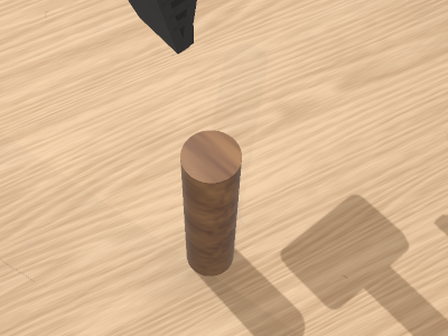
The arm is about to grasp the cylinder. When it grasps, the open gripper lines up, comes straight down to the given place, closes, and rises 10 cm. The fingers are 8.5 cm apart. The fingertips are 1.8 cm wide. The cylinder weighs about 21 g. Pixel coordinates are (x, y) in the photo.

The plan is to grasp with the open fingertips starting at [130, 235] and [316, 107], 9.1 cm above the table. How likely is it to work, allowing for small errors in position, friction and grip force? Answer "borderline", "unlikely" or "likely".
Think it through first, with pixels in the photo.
Way in: clear.
Between the pads: nothing. They close 0.3 cm short of it.
Answer: unlikely
